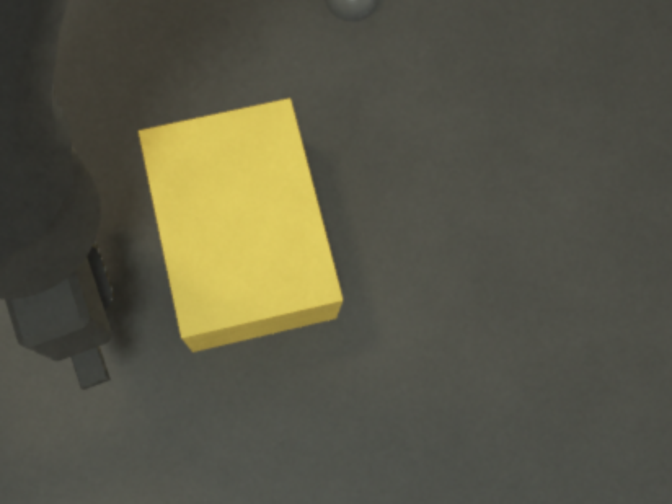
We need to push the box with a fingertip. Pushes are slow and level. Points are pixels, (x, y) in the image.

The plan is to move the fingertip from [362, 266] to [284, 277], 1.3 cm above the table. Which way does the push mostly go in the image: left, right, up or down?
left

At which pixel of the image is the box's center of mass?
[240, 227]

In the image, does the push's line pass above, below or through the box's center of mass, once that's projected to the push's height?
Below it

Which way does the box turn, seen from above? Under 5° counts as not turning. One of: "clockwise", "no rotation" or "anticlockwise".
clockwise
